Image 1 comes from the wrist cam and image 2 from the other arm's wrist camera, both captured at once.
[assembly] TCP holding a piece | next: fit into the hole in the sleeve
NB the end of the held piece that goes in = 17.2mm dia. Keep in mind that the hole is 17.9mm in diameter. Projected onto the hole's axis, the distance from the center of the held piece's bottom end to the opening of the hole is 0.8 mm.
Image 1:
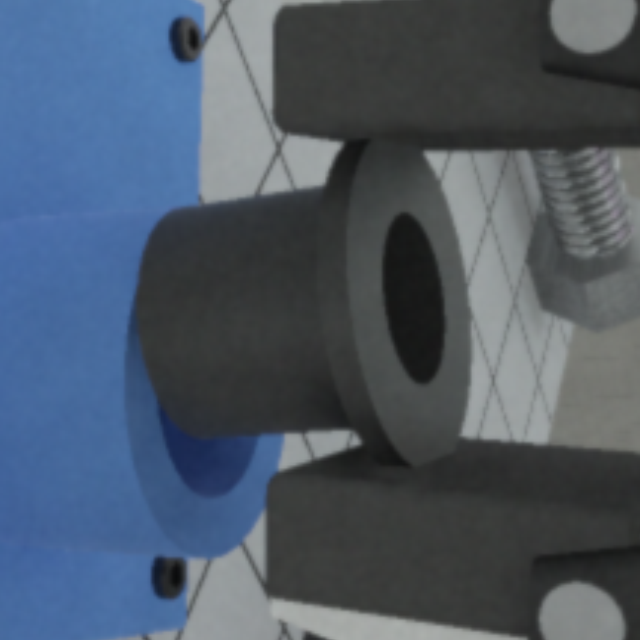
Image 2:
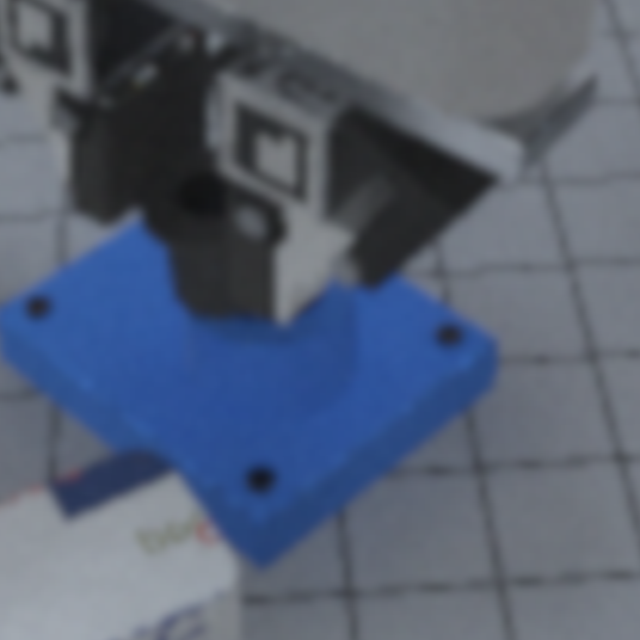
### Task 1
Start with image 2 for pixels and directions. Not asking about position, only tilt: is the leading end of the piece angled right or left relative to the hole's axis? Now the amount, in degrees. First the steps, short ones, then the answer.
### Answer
Leading end at [227, 280]
10 mm back along its center line: [220, 229]
If it were straight, that would be at [224, 231]
The difference has a component of 4.1 px left
At about 6.76 px/mm, that's 4.1 / 6.76 = 0.6 mm
Its rear end leans asin(0.6 / 10) = 3° that way, so its leading end points right
Answer: Right, 3 degrees
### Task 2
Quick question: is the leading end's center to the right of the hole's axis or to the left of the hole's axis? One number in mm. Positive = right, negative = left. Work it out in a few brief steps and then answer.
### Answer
Leading end at [227, 280], hole at [268, 281]
Gap along the axis ≈ 0.8 mm
Pushed straight in, it lands at [227, 284]
Its miss has a component of 40.3 px left
Scale that way ≈ 6.6 px/mm
Offset = 40.3 / 6.6 = 6.1 mm
Answer: -6.1
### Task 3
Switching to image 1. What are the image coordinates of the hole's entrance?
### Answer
[214, 380]
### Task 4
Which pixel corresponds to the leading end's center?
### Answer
[197, 322]
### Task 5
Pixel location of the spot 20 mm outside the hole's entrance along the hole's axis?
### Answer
[471, 380]
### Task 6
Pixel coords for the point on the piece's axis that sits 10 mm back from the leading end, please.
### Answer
[321, 308]
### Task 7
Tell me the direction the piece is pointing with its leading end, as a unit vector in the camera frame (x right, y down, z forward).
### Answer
[-0.85, 0.12, 0.51]
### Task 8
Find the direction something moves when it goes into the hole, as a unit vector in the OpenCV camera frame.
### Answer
[-0.86, 0.05, 0.51]
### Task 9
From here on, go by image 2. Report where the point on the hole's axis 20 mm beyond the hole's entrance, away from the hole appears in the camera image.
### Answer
[263, 181]
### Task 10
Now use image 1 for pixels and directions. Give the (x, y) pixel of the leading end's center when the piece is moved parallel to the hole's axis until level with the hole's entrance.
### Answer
[187, 322]
